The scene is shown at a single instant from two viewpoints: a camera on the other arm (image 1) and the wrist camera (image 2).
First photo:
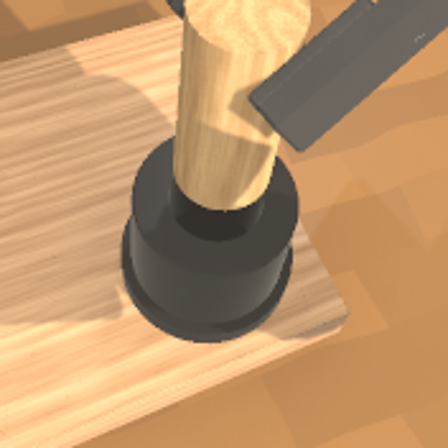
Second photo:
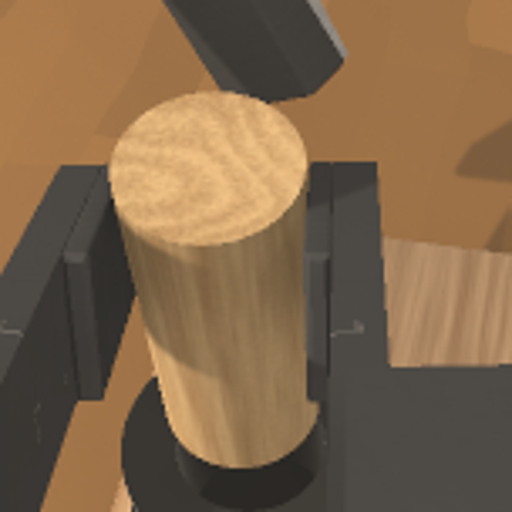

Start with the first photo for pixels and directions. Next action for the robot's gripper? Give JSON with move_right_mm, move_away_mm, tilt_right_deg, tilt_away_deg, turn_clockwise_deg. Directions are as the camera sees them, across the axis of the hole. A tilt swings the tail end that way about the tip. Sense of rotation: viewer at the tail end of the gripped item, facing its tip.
{"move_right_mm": -0.1, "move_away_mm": 0.0, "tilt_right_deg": 0, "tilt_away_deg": 0, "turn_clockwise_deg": 0}
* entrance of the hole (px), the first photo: (216, 197)
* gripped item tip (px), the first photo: (221, 166)
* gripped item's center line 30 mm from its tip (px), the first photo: (240, 51)
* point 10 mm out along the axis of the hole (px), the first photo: (221, 167)
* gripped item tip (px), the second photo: (242, 399)
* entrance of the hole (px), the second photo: (250, 443)
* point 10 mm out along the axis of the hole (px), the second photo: (243, 400)
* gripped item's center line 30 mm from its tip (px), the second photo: (217, 231)
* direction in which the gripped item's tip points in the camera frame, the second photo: [0.00, 0.66, 0.75]
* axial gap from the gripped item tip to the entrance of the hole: 10.4 mm
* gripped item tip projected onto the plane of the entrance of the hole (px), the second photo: (249, 444)
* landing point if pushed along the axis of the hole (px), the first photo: (216, 197)
